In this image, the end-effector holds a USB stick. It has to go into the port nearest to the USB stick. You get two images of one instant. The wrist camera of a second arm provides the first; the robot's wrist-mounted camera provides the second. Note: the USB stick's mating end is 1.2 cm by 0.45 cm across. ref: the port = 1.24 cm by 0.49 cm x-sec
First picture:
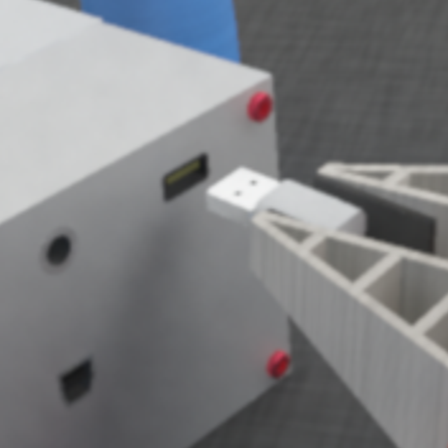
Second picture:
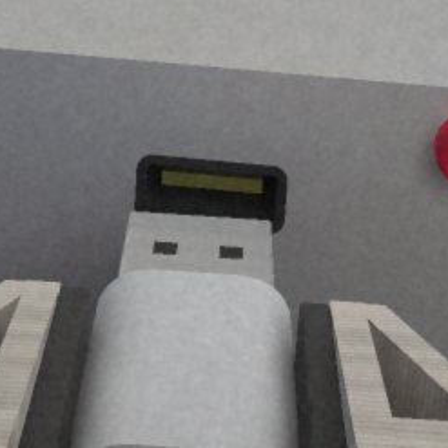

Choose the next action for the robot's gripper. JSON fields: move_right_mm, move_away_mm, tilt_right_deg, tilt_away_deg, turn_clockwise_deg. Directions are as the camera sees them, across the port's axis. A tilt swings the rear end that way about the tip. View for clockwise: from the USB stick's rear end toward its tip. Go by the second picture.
{"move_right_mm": 0.1, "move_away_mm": 0.7, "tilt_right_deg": -5, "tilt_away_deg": -4, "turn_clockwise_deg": 0}

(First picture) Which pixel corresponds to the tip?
[223, 188]

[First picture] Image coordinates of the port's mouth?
[185, 177]

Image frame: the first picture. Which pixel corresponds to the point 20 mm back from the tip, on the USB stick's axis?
[301, 220]

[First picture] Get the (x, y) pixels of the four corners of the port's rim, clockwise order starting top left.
[164, 178], [204, 155], [206, 175], [166, 198]

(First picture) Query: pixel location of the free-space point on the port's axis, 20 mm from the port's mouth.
[256, 203]

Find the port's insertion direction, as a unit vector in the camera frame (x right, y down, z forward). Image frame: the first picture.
[-0.74, -0.26, 0.62]

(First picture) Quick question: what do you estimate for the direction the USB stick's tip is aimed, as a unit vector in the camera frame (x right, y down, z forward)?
[-0.79, -0.31, 0.52]

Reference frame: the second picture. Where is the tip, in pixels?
[199, 238]

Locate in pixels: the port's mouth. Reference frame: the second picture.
[210, 194]

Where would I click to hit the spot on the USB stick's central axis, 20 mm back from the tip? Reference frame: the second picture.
[188, 391]

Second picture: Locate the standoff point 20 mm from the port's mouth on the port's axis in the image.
[186, 297]

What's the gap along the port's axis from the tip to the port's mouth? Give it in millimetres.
11 mm

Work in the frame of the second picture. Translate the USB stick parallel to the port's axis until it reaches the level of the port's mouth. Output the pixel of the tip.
[211, 187]

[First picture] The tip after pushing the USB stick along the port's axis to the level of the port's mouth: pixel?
[185, 174]

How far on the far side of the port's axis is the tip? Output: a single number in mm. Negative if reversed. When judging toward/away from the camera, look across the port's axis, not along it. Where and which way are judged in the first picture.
0

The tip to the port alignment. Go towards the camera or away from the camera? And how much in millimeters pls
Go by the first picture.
0 mm
